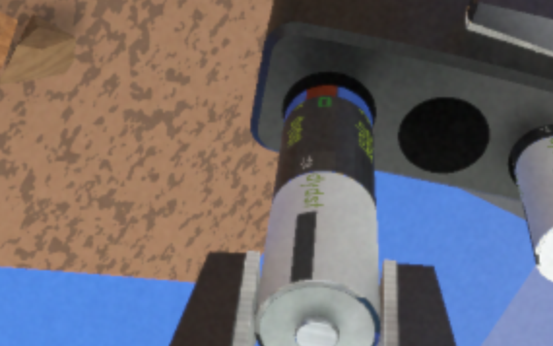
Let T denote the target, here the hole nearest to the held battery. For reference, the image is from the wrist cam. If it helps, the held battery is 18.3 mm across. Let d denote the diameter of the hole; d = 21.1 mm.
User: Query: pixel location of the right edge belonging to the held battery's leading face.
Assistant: (372, 127)
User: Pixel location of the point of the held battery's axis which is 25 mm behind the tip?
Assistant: (325, 186)
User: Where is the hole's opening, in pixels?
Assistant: (329, 112)
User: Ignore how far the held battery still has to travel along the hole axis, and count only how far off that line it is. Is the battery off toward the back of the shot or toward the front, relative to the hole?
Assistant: Toward the front
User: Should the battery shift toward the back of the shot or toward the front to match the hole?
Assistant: Toward the back
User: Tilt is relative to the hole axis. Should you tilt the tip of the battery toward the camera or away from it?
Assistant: toward
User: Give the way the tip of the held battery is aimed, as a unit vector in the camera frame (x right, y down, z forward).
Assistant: [0.06, -0.69, 0.72]
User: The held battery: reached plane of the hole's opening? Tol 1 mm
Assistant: no
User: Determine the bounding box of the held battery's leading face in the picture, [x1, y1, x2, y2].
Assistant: [284, 85, 372, 162]
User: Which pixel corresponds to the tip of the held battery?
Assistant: (328, 124)
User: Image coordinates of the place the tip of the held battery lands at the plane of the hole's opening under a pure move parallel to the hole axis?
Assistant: (330, 95)
